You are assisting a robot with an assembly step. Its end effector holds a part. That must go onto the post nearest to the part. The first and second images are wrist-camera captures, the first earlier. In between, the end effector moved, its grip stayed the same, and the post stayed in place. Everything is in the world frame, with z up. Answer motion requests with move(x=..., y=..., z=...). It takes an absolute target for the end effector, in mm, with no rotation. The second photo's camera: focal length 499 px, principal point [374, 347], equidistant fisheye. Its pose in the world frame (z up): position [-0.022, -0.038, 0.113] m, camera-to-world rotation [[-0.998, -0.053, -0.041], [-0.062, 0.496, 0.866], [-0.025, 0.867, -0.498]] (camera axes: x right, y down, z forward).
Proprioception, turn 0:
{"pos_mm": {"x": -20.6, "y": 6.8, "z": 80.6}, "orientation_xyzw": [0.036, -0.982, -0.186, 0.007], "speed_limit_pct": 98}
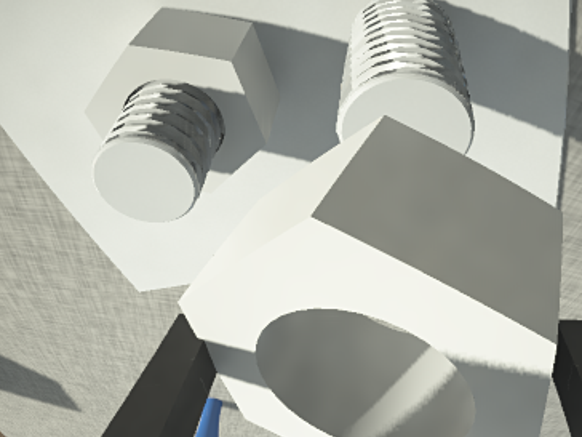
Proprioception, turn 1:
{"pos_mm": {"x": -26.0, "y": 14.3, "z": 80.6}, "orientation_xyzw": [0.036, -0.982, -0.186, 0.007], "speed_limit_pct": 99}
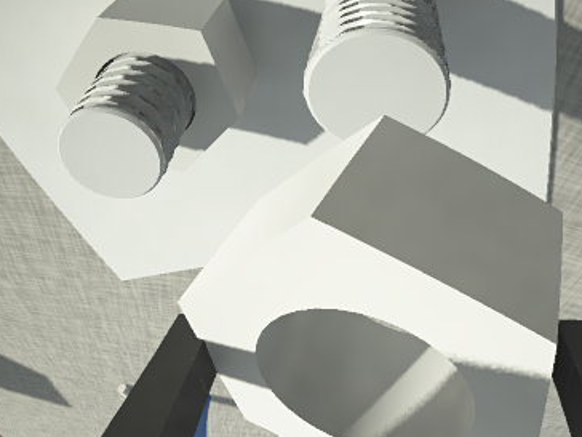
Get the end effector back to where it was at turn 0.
move(x=-20.6, y=6.8, z=80.6)
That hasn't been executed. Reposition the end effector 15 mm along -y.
move(x=-26.0, y=-0.7, z=80.6)
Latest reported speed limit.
99%
